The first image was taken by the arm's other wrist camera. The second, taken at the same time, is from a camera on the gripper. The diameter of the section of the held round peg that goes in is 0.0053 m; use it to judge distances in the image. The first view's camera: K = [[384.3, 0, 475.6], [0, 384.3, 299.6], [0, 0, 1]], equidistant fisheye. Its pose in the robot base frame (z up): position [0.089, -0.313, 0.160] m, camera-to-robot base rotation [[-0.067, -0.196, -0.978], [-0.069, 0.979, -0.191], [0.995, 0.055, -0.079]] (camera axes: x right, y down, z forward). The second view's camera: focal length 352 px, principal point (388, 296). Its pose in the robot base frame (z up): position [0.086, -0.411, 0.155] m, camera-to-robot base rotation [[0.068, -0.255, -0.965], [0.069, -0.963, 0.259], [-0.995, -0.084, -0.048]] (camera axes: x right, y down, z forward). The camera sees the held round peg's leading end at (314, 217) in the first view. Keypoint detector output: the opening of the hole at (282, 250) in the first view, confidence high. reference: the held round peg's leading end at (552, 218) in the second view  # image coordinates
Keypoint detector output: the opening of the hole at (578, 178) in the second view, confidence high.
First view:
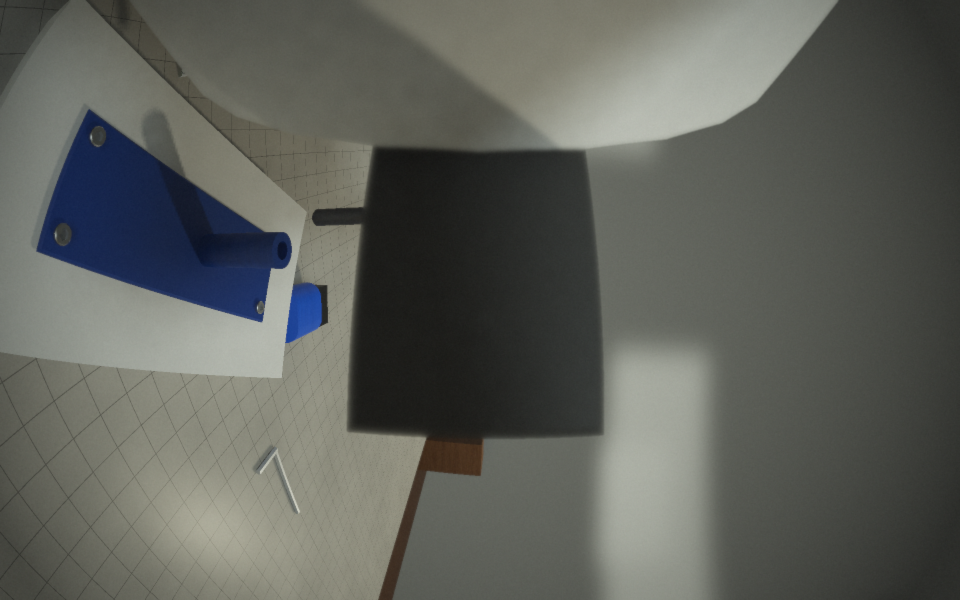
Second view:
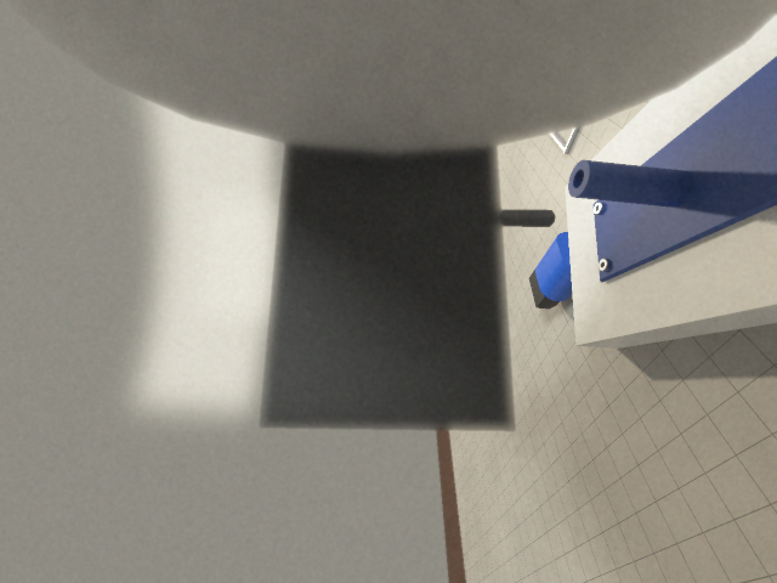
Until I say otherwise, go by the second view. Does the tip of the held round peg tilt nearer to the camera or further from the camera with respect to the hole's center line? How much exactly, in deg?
1° nearer

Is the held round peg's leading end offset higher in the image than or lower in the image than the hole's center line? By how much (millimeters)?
12.4 mm lower

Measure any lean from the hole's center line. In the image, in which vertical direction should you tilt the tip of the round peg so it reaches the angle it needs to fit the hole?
Down

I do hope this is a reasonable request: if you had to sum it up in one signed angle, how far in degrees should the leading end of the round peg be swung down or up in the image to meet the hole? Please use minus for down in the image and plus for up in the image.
-5°
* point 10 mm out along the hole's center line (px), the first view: (310, 250)
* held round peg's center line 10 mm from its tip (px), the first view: (344, 216)
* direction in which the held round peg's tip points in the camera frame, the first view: [-1.00, -0.01, 0.00]
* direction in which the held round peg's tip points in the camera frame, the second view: [1.00, 0.01, 0.00]
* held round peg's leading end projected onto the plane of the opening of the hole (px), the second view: (573, 220)
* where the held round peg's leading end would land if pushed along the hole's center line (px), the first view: (296, 218)
